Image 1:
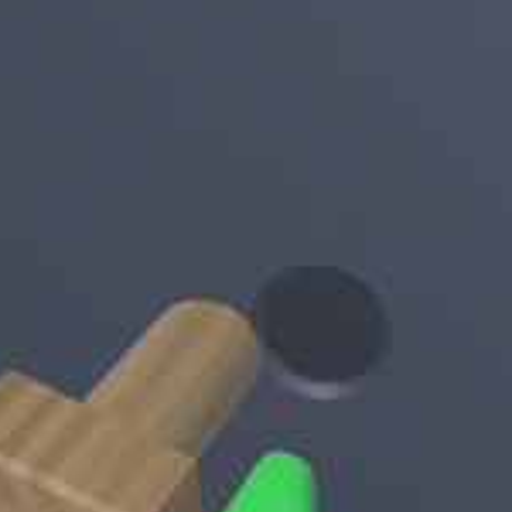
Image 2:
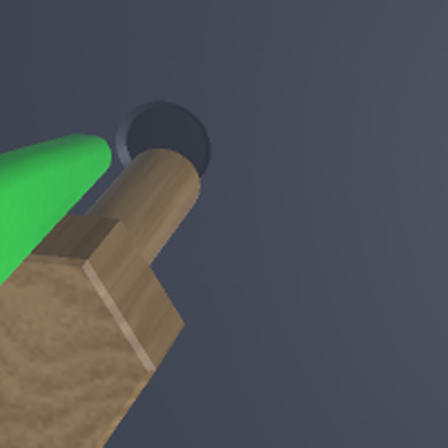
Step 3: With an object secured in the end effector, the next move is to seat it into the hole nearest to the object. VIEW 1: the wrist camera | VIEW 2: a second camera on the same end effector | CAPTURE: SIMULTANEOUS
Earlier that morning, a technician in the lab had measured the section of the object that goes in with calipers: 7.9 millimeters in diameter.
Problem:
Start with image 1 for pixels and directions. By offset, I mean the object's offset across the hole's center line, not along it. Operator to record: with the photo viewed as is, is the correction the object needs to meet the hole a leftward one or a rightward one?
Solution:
Rightward

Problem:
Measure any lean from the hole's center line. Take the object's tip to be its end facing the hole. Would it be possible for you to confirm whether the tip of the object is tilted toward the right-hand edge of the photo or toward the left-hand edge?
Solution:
It is tilted toward the left-hand edge.

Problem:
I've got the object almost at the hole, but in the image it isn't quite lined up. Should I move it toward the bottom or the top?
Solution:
bottom

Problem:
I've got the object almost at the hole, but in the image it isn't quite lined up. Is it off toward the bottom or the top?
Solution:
top

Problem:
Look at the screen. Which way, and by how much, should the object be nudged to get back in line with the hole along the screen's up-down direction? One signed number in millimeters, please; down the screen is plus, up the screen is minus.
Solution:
+5.1 mm
